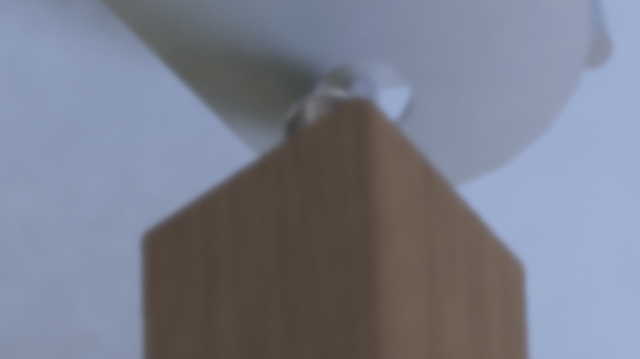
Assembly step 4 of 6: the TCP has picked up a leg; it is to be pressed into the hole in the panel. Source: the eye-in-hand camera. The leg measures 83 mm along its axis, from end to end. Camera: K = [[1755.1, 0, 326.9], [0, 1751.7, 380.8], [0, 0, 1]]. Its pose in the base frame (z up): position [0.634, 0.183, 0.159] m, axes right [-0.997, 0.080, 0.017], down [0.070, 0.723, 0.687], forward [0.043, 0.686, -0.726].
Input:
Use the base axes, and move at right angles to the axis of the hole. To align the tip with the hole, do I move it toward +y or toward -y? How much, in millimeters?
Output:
-y, 0.5 mm
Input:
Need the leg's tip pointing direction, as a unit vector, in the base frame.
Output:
[0.00, 0.00, -1.00]
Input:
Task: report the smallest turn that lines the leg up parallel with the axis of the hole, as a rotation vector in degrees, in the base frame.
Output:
[0, 0, 0]
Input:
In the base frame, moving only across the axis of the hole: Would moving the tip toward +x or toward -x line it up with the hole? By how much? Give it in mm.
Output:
-x, 3.5 mm
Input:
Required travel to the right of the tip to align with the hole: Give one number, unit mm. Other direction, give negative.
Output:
+3.5
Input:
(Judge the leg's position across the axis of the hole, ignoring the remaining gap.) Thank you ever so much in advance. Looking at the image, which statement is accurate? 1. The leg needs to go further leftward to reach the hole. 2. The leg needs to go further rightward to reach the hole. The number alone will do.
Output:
2
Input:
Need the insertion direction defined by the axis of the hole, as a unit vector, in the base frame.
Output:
[0.00, 0.00, -1.00]
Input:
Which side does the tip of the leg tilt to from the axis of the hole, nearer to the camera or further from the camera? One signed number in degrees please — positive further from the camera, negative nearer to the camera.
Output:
0
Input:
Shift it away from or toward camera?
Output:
Toward
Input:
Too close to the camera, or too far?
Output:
Too far.
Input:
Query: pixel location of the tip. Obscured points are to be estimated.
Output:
(330, 126)
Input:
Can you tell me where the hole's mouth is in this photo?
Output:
(362, 102)
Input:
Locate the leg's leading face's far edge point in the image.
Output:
(332, 163)
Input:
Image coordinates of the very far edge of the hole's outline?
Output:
(364, 142)
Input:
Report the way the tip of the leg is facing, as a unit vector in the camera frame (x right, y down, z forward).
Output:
[-0.02, -0.69, 0.73]
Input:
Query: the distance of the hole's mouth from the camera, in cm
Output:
19.0 cm
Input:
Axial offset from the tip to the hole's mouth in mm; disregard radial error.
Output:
3.4 mm
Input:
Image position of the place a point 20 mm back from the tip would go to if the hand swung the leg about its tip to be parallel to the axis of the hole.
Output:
(334, 245)
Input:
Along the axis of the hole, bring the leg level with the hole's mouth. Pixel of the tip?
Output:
(330, 108)
